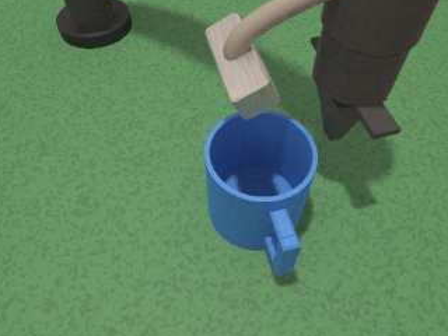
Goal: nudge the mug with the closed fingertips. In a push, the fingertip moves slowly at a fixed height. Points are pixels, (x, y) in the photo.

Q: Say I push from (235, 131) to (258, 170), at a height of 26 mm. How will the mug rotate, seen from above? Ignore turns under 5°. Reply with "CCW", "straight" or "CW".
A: CW
